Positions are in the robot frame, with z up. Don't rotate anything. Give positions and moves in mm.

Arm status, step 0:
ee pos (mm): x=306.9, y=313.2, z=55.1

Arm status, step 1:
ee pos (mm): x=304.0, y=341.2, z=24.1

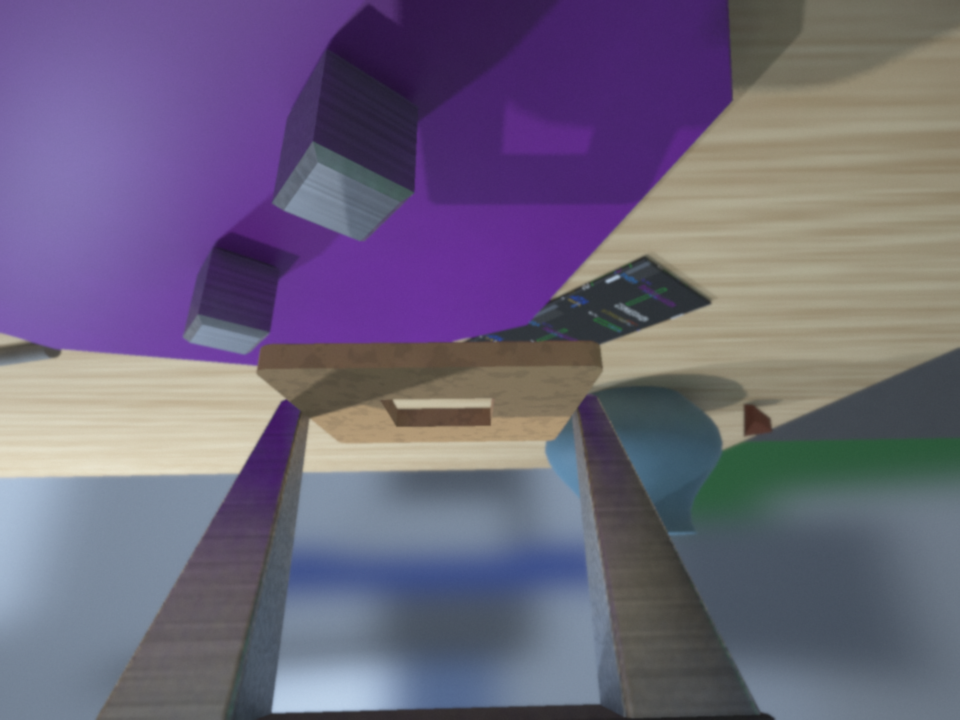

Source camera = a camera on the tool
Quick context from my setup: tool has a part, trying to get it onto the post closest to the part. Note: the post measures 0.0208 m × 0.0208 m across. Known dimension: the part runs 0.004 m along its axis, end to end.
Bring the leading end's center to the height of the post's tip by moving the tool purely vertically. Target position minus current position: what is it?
x=0.0, y=0.0, z=-33.2

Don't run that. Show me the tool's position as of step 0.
x=306.9, y=313.2, z=55.1
